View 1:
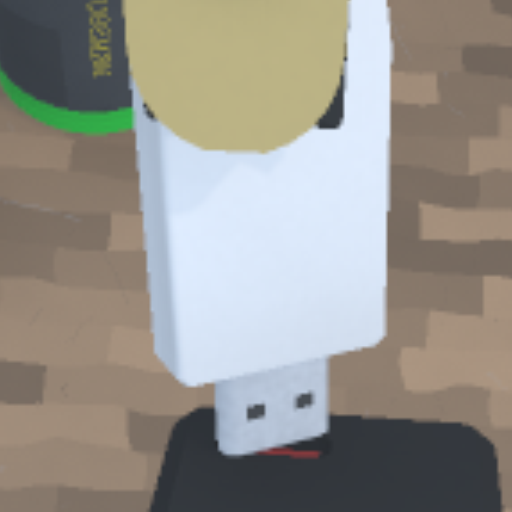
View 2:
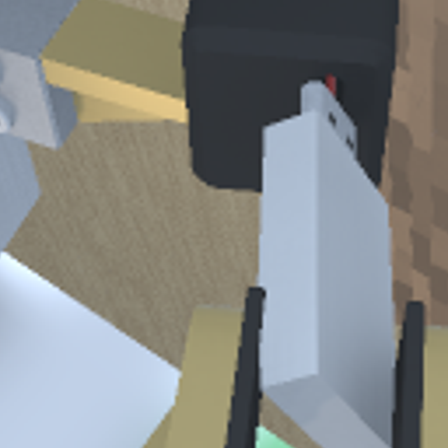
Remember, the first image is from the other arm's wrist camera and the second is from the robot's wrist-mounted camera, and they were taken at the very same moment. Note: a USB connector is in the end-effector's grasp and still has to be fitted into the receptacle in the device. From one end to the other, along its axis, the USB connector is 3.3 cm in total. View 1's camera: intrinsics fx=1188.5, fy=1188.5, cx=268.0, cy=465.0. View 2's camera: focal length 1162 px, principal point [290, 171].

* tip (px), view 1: [273, 439]
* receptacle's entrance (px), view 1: [273, 442]
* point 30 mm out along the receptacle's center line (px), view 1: [285, 7]
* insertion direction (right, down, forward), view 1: [-0.02, 0.80, 0.59]
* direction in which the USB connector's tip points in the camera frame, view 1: [0.03, 0.85, 0.53]
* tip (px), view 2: [328, 109]
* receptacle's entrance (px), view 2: [328, 106]
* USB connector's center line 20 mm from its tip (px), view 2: [329, 284]
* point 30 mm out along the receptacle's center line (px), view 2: [299, 396]
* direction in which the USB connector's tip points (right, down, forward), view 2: [0.02, -0.76, 0.65]
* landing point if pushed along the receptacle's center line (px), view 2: [328, 106]
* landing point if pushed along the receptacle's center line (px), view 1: [273, 443]

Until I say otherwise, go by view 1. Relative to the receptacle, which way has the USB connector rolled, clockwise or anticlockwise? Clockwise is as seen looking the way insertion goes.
anticlockwise

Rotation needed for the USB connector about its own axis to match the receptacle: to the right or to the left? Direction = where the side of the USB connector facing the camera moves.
left

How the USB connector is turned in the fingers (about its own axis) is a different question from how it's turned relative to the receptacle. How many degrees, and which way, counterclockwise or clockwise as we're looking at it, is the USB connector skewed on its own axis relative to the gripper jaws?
29 degrees counterclockwise

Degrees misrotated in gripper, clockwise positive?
-29°

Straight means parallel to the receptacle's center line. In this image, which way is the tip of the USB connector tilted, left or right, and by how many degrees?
Right, 3 degrees

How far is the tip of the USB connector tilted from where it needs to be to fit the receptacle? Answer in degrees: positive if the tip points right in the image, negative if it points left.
+3°

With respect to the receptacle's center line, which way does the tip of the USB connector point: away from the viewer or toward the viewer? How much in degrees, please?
5° toward

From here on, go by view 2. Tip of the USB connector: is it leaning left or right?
Left.

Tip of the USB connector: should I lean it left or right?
Right.
